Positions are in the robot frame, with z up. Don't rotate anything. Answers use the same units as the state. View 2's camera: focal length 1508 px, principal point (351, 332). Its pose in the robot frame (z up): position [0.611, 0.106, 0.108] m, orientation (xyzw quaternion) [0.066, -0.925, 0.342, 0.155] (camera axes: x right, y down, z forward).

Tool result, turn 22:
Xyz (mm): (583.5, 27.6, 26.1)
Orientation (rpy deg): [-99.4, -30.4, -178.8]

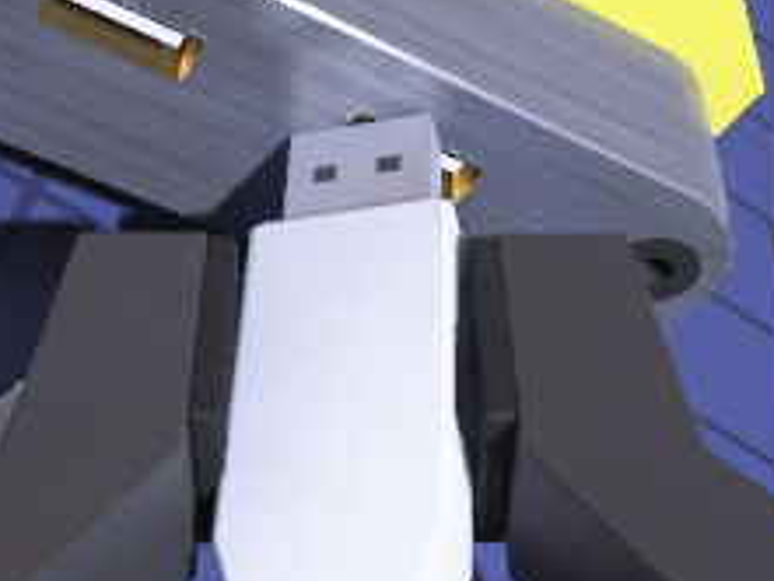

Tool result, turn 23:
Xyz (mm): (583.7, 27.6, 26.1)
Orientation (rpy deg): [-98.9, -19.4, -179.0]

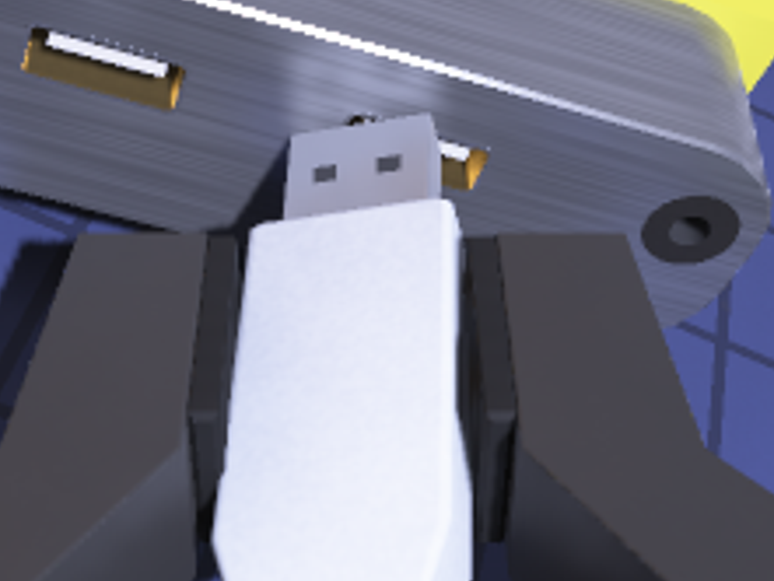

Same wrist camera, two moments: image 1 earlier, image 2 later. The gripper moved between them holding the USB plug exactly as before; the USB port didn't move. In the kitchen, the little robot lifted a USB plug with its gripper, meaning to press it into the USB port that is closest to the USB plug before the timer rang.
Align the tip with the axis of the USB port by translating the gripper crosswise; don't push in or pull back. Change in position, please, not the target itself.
(-4.2, 0.0, -0.2)
